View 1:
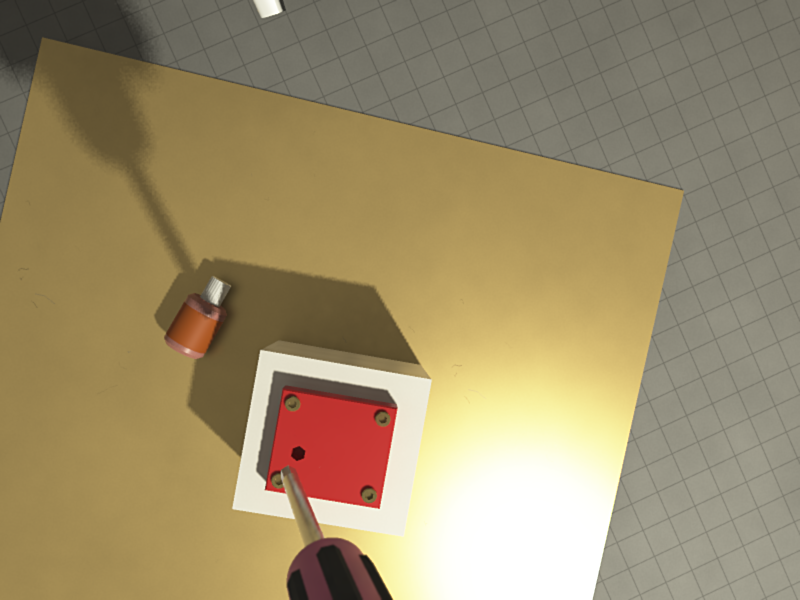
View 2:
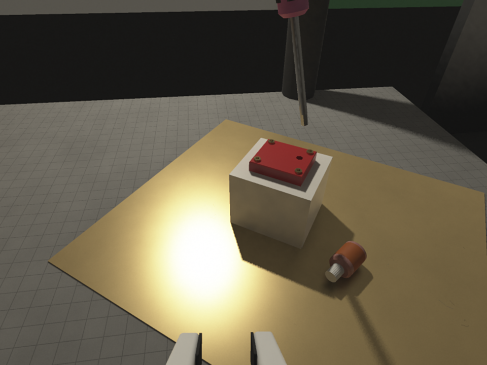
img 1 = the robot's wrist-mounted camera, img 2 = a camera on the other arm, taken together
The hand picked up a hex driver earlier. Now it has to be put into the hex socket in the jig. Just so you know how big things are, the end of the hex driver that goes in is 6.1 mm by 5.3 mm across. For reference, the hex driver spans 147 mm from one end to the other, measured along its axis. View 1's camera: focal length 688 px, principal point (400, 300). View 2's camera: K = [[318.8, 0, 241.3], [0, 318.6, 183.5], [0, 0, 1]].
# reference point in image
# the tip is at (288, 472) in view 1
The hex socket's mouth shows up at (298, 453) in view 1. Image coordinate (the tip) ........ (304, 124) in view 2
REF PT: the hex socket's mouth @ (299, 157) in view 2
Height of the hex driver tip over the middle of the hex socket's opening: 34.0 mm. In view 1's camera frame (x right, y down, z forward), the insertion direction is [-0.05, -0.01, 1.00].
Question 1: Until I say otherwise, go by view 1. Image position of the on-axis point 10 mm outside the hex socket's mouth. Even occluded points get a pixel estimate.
(295, 459)

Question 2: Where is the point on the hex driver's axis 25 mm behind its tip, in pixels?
(296, 495)

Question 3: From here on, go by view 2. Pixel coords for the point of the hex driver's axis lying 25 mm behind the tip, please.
(301, 95)

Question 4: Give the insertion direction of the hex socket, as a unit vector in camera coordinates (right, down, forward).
[-0.01, 0.77, 0.64]

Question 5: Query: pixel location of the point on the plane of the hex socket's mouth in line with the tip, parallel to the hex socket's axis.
(299, 158)

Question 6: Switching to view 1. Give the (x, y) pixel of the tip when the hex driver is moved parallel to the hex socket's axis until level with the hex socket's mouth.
(297, 451)

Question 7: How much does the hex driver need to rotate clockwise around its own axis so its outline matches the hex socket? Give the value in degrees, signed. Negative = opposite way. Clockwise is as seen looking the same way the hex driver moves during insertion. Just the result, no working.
10

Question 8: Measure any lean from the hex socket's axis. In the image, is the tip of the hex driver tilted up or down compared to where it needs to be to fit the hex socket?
up

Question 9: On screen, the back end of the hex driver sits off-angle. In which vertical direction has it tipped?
Down

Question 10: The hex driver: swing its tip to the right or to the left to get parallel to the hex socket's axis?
Right

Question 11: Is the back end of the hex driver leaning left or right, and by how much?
Right, 13°

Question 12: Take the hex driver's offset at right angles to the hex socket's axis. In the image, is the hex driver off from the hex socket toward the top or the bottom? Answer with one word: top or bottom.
top

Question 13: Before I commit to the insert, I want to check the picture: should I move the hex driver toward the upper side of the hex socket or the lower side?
Move it toward the lower side in the picture.

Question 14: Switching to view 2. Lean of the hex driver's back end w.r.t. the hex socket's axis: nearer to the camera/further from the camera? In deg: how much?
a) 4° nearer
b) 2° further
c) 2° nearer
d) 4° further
d

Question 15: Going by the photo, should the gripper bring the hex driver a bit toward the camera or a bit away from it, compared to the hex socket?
A bit away from the camera, 0.8 mm.
